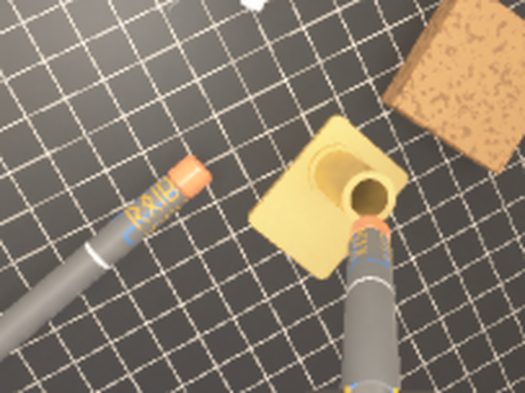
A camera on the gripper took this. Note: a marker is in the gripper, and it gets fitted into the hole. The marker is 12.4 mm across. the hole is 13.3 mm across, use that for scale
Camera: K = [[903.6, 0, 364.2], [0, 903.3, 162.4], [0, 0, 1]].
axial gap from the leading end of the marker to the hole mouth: 2.55 cm
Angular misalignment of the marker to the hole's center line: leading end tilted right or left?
right
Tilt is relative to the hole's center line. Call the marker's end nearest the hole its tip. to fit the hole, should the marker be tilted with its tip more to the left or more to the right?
left
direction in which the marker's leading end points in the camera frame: [0.00, -0.27, 0.96]
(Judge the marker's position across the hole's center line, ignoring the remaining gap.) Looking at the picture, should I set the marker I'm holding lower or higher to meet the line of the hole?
higher
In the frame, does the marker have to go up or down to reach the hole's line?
It has to go up in the frame.
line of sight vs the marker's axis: 20.3°
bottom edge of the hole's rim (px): [369, 217]
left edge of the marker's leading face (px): [352, 233]
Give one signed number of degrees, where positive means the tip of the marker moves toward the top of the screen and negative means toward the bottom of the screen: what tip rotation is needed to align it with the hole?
-5.5
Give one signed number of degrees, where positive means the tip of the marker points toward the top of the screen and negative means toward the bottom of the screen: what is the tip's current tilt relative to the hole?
5.5
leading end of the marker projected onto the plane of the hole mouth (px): [348, 214]
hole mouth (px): [369, 198]
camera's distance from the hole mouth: 29.8 cm
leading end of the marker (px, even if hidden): [369, 233]
